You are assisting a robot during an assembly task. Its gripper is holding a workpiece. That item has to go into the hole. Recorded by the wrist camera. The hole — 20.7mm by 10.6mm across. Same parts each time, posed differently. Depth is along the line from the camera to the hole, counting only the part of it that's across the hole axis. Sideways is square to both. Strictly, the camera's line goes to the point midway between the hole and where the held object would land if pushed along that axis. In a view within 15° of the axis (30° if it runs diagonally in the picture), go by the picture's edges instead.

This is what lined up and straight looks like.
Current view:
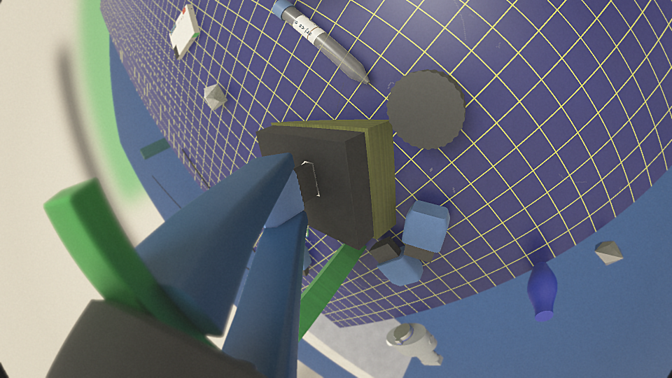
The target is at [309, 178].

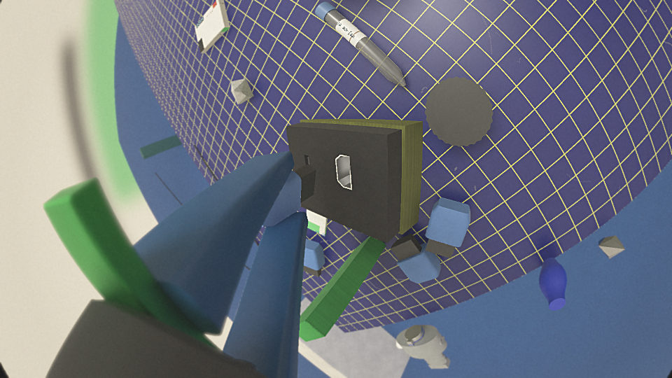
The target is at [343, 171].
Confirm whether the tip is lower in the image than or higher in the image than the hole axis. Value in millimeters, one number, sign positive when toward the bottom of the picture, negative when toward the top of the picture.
-5
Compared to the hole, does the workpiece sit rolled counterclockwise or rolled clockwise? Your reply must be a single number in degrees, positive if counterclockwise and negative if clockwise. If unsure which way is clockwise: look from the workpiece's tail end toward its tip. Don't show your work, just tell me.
-22
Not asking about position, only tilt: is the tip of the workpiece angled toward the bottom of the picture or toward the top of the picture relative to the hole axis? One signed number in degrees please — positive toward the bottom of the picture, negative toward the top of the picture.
-4
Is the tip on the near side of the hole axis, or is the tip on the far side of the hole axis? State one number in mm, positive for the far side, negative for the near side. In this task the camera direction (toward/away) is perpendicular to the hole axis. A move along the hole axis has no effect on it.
9
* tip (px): [309, 178]

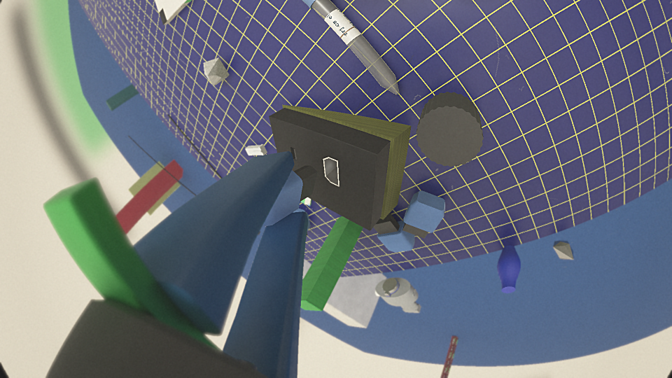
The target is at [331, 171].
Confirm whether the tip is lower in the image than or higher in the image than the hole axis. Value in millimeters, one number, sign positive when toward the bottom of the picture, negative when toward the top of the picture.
-6
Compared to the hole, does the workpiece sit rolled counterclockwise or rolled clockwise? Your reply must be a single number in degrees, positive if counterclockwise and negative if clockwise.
-14
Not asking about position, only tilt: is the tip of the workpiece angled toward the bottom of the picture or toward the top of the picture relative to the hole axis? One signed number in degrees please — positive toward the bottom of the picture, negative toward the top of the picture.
10
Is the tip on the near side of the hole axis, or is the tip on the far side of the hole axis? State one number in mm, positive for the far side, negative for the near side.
-3
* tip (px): [309, 178]

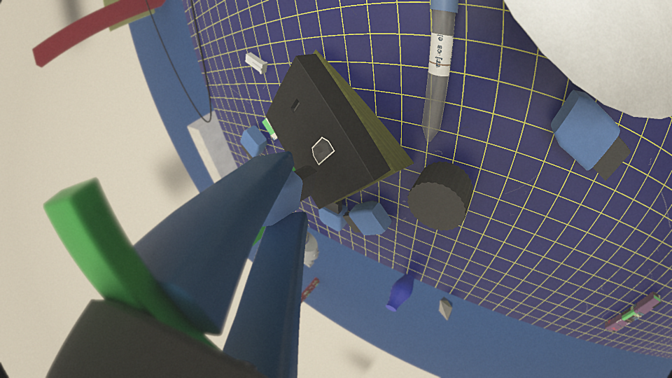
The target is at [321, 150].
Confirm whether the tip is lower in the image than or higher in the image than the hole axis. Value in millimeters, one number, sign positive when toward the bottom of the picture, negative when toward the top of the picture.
12
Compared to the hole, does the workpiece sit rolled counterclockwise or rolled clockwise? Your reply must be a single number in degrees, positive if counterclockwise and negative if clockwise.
27
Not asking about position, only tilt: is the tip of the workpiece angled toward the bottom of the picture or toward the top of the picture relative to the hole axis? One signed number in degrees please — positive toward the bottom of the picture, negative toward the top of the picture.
-2
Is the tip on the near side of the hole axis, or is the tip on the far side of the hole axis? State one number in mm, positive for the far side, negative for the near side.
3
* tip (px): [309, 178]

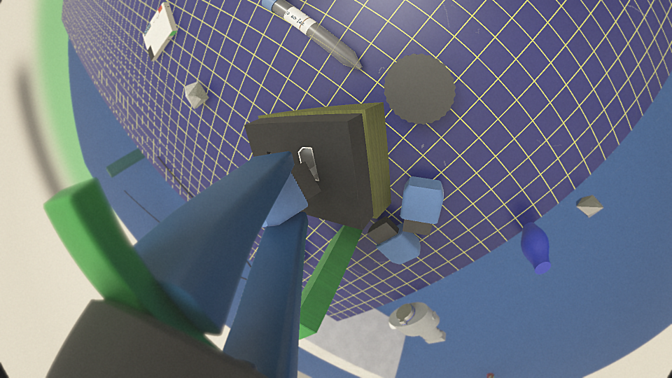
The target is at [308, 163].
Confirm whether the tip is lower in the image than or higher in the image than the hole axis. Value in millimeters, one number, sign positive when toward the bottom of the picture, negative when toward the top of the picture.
8
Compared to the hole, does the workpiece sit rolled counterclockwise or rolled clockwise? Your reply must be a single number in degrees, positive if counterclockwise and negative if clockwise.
29
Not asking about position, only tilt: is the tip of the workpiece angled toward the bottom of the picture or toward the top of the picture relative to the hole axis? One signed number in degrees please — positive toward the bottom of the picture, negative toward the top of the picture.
6
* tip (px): [309, 178]

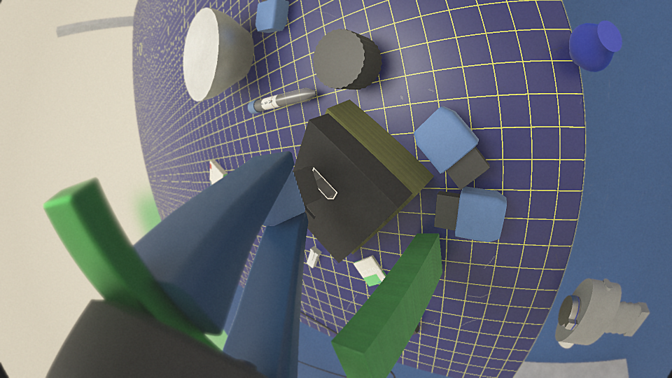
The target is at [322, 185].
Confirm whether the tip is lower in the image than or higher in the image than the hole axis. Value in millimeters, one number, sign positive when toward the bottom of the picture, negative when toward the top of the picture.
-5
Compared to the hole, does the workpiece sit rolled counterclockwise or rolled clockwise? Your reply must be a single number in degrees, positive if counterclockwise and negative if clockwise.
-34
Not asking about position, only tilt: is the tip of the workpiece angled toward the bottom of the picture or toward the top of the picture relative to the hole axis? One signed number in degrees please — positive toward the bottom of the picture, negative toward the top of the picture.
7
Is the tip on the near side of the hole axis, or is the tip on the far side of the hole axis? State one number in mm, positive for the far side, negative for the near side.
-3
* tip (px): [312, 182]

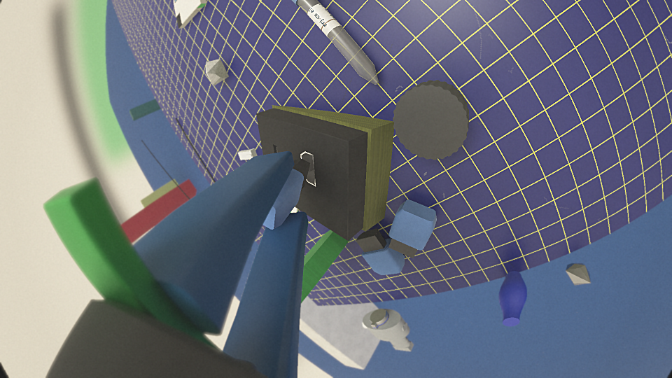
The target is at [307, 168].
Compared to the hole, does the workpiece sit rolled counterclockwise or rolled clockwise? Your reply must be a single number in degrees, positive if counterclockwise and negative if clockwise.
-21
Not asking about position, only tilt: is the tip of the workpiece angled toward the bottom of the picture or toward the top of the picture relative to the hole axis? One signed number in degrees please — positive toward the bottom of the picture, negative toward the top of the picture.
-16
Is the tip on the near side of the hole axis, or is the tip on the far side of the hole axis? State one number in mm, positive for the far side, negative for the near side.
2
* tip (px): [300, 171]

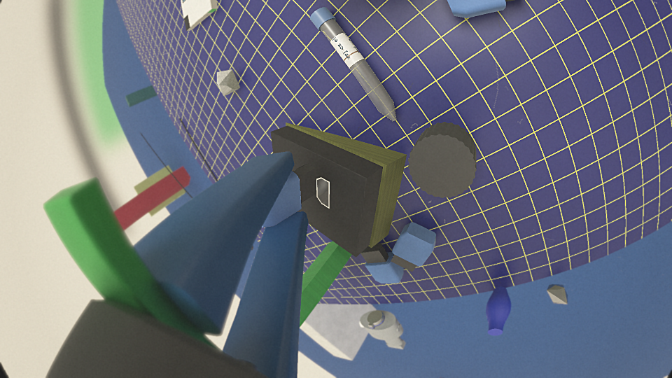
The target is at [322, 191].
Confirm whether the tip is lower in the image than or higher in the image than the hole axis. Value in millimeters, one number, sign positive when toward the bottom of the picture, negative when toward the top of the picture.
-12
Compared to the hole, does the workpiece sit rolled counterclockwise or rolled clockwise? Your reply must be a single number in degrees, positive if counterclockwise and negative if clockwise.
-4
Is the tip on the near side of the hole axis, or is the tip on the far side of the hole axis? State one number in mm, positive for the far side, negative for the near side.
-11
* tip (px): [310, 177]
